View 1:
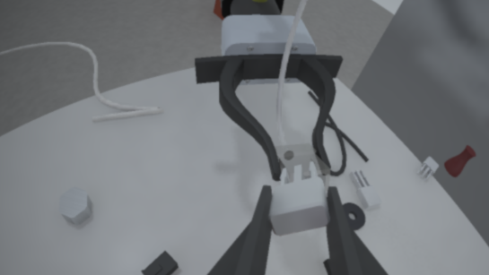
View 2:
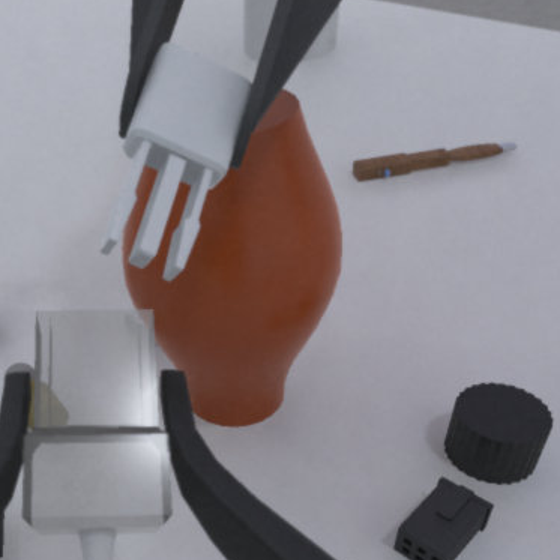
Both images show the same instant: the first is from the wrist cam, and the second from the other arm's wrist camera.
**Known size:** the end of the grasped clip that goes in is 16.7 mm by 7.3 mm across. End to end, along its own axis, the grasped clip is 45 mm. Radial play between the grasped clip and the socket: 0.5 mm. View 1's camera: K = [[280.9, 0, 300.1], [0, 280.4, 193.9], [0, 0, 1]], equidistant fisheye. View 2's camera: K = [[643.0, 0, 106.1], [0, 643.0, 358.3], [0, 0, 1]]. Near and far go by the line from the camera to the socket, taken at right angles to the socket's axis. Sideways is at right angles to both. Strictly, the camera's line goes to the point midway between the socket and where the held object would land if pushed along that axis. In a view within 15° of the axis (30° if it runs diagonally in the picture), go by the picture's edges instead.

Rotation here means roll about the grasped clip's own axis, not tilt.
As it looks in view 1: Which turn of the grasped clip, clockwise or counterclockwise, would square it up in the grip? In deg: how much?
Clockwise, 15 deg
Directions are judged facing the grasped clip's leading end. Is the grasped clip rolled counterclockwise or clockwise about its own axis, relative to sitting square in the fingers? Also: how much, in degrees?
Clockwise, 15 deg
